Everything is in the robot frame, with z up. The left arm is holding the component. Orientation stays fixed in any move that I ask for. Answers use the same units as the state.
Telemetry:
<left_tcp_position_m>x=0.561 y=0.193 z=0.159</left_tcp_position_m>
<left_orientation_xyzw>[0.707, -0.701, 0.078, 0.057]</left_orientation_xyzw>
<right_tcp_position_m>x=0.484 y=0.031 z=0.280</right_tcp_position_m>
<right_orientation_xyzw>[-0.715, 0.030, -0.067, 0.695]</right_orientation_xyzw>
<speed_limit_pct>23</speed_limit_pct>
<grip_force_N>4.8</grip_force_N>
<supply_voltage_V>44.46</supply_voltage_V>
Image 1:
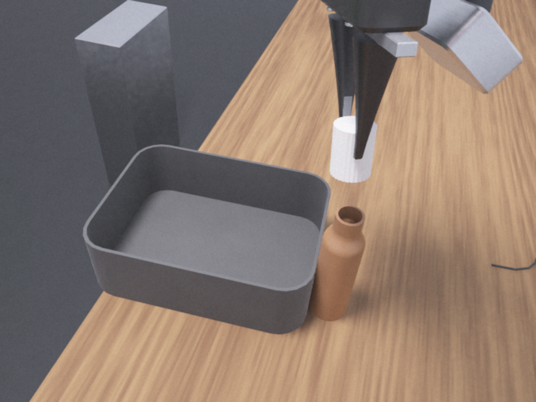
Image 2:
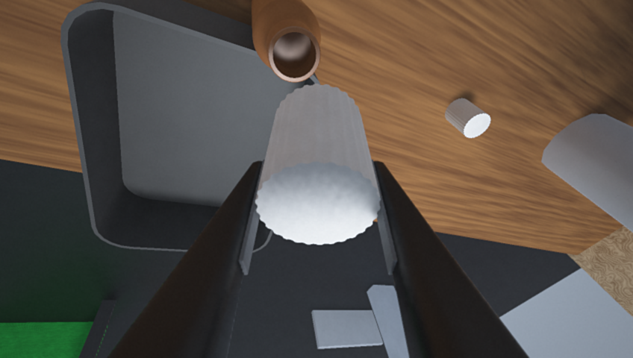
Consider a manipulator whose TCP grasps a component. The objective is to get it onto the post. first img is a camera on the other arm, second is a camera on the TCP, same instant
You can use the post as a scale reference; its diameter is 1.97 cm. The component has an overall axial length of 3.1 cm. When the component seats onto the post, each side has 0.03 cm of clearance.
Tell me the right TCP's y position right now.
0.031

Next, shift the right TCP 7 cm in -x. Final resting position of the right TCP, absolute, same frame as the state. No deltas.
x=0.414 y=0.031 z=0.280
